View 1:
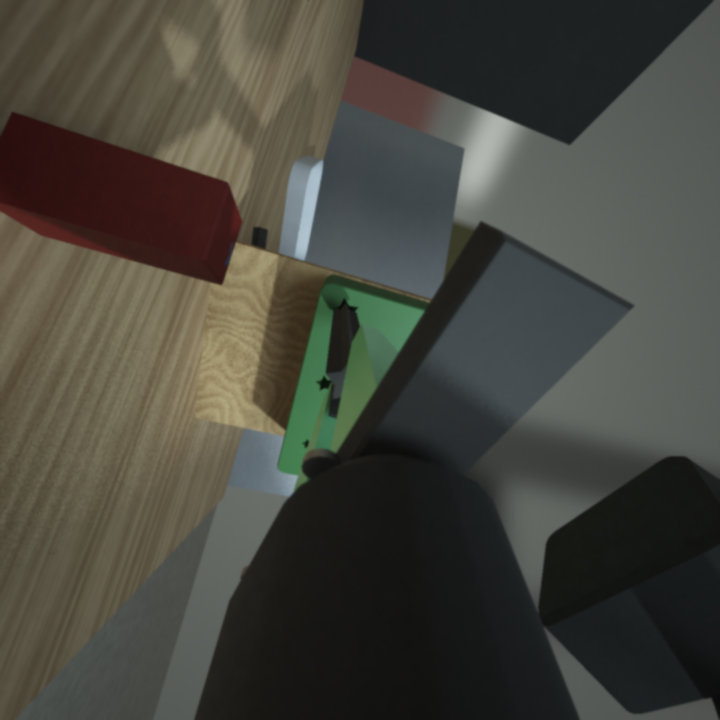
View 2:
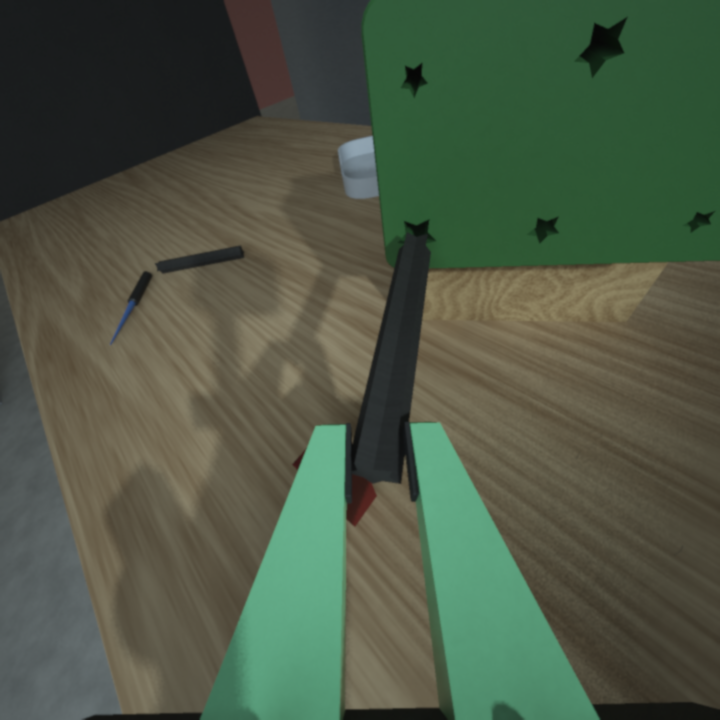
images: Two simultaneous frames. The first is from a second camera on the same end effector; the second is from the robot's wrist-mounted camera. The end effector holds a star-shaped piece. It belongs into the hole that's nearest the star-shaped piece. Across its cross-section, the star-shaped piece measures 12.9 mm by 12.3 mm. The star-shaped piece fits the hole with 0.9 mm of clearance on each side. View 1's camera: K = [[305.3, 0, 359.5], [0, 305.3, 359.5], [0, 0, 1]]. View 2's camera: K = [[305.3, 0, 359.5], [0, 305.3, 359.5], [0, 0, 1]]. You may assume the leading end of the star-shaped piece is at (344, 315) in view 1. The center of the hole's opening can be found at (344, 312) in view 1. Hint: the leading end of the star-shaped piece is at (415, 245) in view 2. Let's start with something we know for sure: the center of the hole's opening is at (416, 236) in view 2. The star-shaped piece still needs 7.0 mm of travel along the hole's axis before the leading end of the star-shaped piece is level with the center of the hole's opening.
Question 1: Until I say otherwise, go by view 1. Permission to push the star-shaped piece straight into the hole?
No. Roll the star-shaped piece 7.9 deg counterclockwise, as seen from its back end. Then guide it straight in.
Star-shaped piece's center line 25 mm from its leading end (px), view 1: (345, 325)
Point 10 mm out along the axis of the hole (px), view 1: (344, 316)
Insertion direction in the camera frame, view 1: [-0.05, -0.37, 0.93]
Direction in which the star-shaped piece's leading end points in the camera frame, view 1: [-0.06, -0.34, 0.94]
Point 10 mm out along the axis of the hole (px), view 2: (414, 249)
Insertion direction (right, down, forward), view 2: [0.18, -0.78, 0.60]
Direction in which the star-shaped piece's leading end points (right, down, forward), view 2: [0.21, -0.78, 0.59]
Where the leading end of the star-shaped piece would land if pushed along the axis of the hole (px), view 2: (416, 236)
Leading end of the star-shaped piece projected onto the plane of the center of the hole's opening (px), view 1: (344, 312)
